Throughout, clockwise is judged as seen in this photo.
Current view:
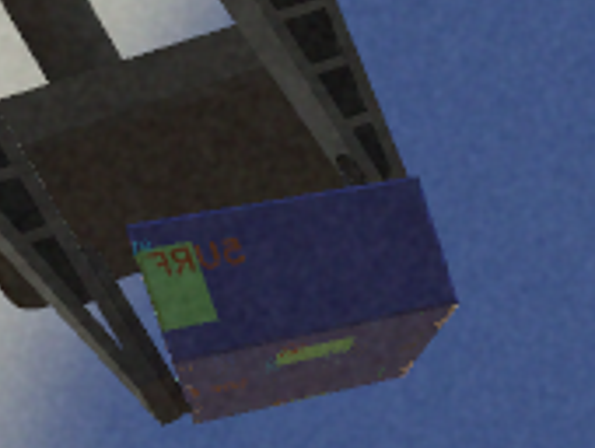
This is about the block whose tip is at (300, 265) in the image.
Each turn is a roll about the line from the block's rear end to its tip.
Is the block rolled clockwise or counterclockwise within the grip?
Clockwise
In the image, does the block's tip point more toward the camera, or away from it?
Toward
